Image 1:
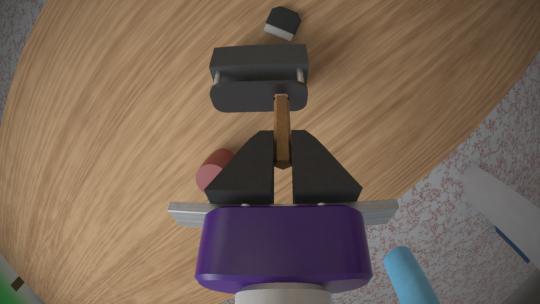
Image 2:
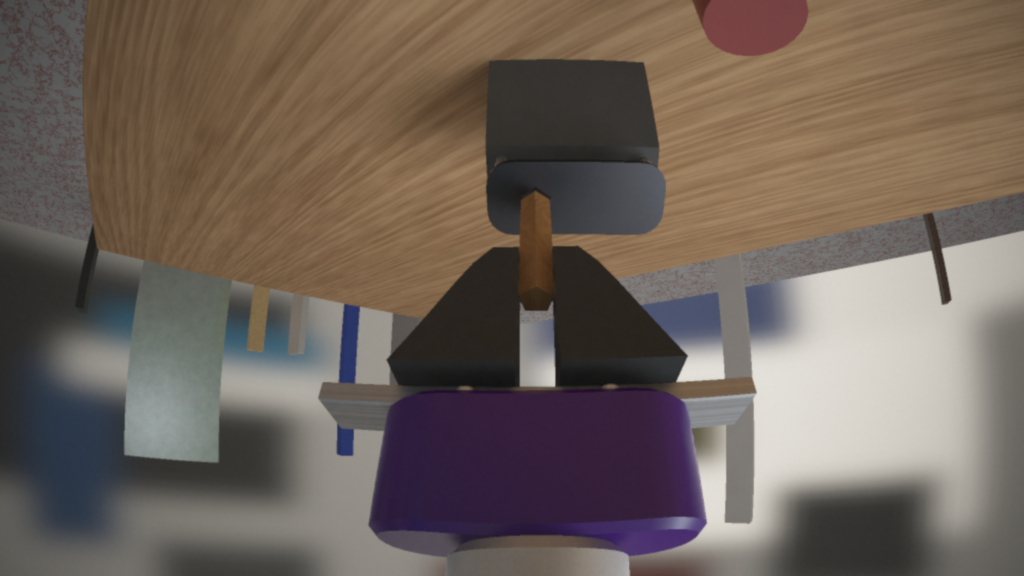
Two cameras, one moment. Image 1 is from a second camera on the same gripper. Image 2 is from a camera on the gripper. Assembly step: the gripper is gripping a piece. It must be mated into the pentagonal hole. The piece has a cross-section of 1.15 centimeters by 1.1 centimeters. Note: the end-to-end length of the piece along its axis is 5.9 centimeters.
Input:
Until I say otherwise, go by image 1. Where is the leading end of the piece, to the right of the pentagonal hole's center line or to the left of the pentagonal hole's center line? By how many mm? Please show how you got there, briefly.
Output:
Tip at (281, 99), pentagonal hole at (281, 97)
Gap along the axis ≈ 2.0 mm
Pushed straight in, it lands at (281, 97)
Its miss has a component of 0.1 px to the right
Scale that way ≈ 1.31 px/mm
Offset = 0.1 / 1.31 = 0.1 mm
So: right, 0.1 mm

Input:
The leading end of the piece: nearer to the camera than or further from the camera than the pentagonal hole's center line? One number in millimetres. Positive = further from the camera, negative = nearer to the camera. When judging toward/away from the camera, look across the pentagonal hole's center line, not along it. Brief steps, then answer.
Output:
Image 1: tip at (281, 99), pentagonal hole at (281, 97)
Image 2: tip at (535, 203), pentagonal hole at (535, 201)
Let g be the gap along the axis, d the offset away from image 1's camera, and s the offset to the right in image 1
s ≈ 0.1 mm
In image 1 it looks 1.6 mm out along the axis: 0.75 g + 0.66 d = 1.6
In image 2 it looks 0.7 mm out along the axis: 0.37 g - 0.93 d - 0.01 s = 0.7
Solving: g = 2.1 mm, d = 0.1 mm
So: 0.1

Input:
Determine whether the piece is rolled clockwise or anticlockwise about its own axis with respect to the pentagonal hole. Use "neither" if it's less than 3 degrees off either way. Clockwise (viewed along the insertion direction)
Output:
neither

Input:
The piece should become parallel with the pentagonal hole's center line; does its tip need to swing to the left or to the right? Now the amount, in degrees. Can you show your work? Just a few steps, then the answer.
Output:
Tip at (281, 99)
50 mm back along its center line: (282, 153)
If it were straight, that would be at (282, 159)
The difference has a component of 0.5 px to the right
At about 1.58 px/mm, that's 0.5 / 1.58 = 0.3 mm
Its back end leans asin(0.3 / 50) = 0° that way
So: 0 degrees

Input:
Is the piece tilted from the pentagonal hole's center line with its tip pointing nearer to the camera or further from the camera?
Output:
further

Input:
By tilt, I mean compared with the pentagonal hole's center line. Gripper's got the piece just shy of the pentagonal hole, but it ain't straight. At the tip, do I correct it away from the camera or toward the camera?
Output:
Toward
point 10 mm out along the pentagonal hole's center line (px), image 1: (281, 107)
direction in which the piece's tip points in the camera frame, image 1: [0.01, -0.80, 0.59]
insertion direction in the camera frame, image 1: [0.01, -0.88, 0.47]
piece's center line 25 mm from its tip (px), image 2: (535, 237)
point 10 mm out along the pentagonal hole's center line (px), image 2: (535, 211)
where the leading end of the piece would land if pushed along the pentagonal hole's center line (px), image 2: (535, 201)
